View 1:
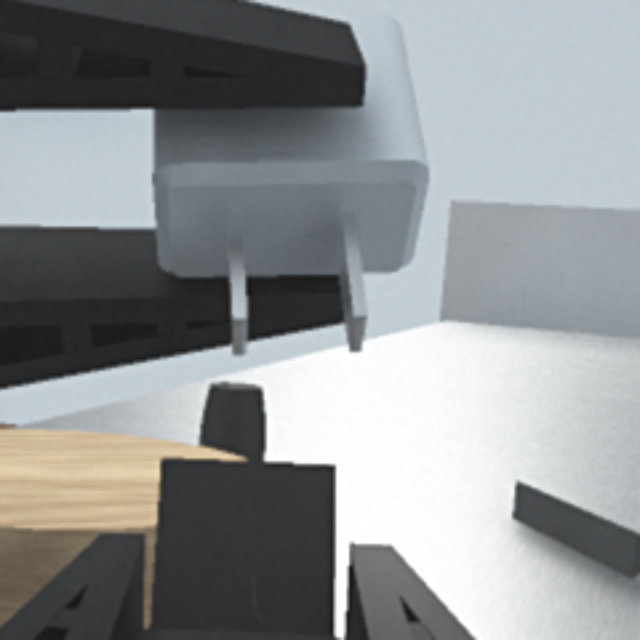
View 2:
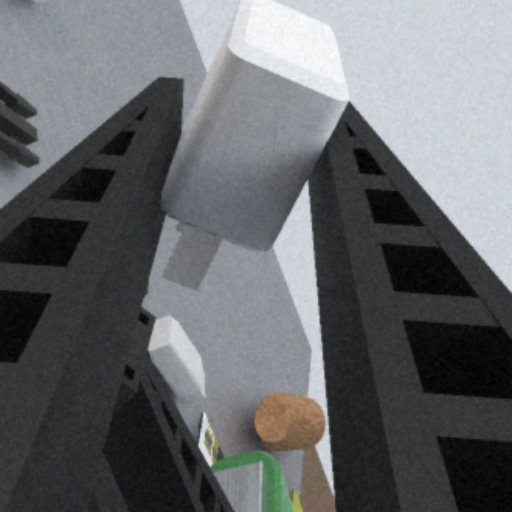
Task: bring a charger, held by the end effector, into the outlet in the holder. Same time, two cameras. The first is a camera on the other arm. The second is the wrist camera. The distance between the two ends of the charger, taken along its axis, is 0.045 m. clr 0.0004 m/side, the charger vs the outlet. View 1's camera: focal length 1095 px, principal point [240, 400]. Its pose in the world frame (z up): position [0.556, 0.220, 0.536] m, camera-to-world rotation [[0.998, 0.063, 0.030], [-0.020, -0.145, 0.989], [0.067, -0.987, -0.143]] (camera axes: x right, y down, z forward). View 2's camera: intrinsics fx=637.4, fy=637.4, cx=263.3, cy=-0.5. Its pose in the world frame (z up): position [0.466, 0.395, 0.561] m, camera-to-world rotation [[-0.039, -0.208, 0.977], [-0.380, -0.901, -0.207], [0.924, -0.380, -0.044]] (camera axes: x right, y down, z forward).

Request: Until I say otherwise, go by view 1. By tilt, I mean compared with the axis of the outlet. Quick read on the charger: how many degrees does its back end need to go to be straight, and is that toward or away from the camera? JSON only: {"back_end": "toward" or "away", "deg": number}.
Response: {"back_end": "toward", "deg": 16.4}

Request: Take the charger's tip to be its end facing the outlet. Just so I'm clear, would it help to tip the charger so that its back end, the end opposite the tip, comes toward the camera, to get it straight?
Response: Yes

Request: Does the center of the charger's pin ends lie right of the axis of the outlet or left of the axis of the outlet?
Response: Right

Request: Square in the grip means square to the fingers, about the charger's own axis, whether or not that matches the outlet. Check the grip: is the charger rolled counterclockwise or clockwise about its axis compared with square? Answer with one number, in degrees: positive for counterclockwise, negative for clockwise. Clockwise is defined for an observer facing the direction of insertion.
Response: -1.3

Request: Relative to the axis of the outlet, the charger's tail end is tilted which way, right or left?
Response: Left

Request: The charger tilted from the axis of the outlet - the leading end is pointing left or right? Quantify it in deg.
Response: 4.6 degrees right

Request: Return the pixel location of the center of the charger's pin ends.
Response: [299, 338]

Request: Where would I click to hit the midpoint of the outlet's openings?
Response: [249, 472]

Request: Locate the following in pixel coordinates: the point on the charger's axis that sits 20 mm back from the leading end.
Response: [287, 204]

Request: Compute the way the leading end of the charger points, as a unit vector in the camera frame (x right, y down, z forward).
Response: [0.04, 0.82, -0.58]

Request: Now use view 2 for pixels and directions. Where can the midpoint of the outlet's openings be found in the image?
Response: [125, 335]

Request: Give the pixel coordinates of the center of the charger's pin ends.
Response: [185, 257]

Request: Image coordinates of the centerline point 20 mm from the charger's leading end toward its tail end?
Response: [230, 163]

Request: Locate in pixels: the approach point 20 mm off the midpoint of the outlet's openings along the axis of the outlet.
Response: [200, 253]

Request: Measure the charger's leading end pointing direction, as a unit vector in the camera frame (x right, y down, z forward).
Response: [-0.41, 0.88, 0.24]

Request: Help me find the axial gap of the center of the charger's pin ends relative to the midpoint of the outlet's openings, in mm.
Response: 15.0

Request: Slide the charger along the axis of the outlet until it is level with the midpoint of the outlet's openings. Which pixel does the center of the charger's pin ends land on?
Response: [131, 316]

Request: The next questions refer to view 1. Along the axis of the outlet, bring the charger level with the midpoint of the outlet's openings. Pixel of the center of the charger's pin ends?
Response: [295, 474]
